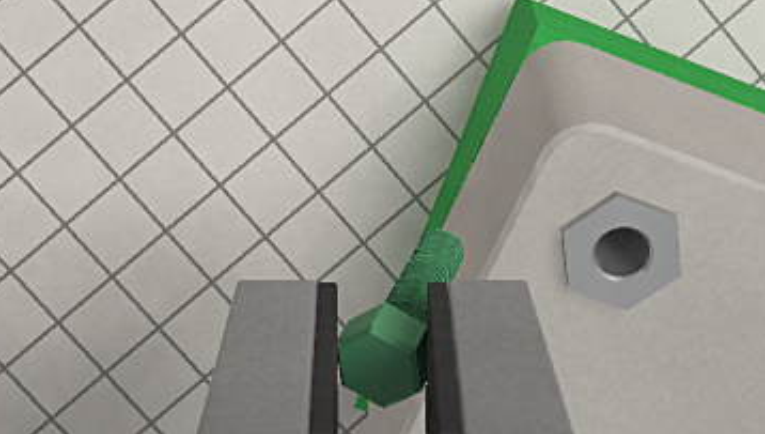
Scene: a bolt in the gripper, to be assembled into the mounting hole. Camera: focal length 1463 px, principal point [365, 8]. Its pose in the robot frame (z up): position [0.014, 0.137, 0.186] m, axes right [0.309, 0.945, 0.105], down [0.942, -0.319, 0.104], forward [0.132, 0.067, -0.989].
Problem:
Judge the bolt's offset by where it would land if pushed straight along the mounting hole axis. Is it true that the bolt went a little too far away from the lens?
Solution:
No
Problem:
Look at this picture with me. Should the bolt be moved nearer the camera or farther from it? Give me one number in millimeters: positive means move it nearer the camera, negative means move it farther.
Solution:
-6.7 mm
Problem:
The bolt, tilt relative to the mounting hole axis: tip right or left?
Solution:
Right
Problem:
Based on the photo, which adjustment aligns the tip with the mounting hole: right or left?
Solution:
Right
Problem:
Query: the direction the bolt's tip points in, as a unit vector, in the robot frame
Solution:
[-0.12, 0.47, -0.88]
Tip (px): [442, 248]
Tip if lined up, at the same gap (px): [627, 269]
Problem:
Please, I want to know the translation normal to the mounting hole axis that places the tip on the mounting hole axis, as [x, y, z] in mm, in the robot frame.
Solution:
[8.3, 17.7, 1.4]
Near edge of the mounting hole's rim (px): [618, 230]
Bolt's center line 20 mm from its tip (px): [384, 356]
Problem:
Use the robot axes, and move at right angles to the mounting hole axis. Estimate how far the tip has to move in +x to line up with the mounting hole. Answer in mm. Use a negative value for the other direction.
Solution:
8.3
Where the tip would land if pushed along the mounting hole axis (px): [440, 234]
